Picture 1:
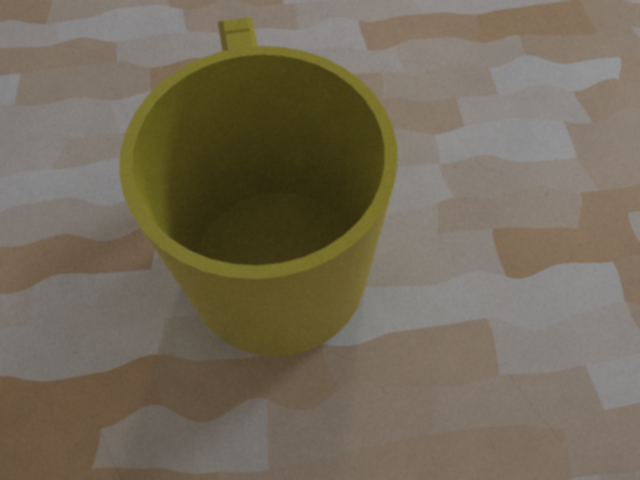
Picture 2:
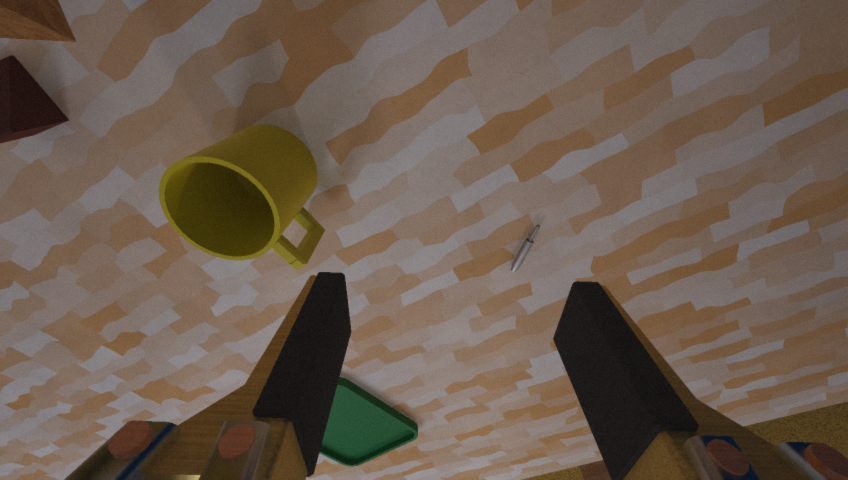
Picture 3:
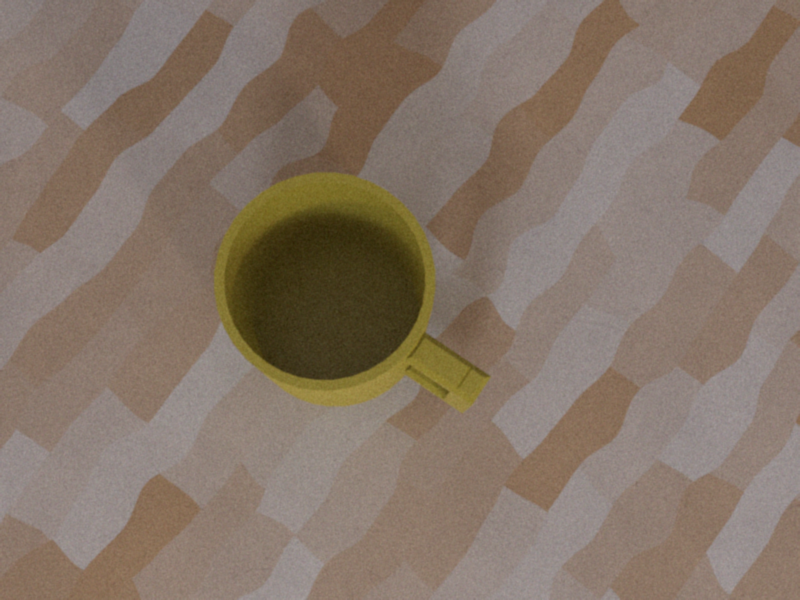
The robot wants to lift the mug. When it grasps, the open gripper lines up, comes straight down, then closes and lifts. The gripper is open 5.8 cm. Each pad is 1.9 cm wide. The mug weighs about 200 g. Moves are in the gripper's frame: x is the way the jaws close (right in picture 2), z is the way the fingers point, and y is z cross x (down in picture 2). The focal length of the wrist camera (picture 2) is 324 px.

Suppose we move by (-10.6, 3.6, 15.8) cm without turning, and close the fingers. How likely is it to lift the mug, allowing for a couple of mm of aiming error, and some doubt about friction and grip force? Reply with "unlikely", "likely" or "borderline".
likely
